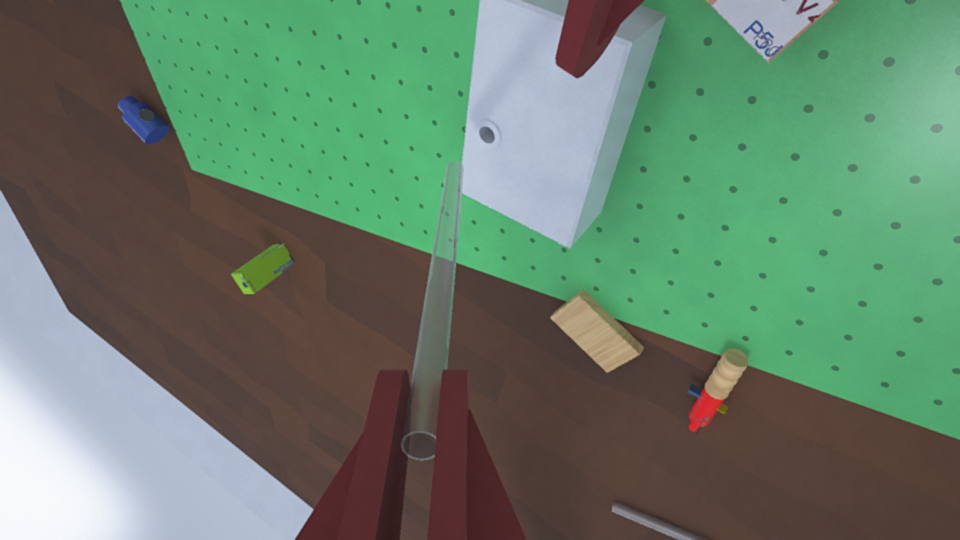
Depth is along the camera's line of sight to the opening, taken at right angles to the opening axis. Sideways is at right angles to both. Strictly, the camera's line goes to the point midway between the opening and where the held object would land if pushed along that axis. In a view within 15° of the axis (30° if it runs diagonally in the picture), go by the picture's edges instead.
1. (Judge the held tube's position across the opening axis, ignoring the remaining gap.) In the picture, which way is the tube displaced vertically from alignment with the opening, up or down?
Down
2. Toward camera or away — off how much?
2.9 mm away from the camera.
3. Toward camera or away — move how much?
2.9 mm toward the camera.
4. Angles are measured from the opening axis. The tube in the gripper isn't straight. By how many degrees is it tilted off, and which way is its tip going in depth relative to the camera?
33°, tip away from the camera
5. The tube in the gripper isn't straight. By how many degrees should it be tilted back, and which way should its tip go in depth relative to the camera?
33°, tip toward the camera
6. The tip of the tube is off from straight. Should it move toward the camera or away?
toward
